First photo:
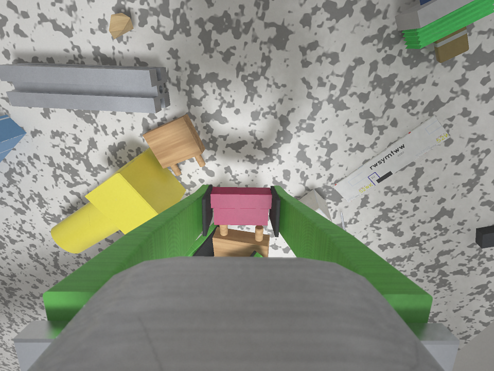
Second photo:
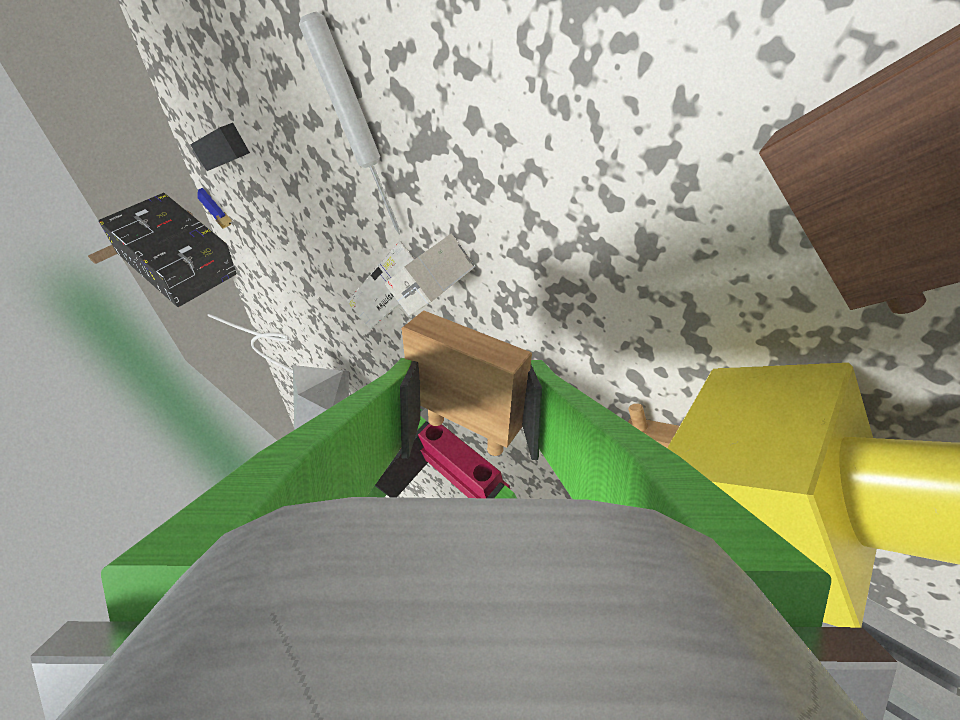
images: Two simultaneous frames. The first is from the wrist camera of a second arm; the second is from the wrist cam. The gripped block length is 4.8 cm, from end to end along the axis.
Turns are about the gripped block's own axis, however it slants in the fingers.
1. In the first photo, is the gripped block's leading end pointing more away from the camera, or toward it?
Toward
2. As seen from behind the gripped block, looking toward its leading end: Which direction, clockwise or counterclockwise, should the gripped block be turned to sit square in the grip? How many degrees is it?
32° counterclockwise
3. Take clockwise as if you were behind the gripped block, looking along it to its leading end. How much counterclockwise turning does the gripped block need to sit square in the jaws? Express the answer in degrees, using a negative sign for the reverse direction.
32
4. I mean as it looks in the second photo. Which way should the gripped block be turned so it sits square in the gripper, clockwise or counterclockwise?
Counterclockwise
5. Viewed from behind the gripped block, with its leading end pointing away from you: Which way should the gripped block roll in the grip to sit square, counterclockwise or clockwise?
Counterclockwise
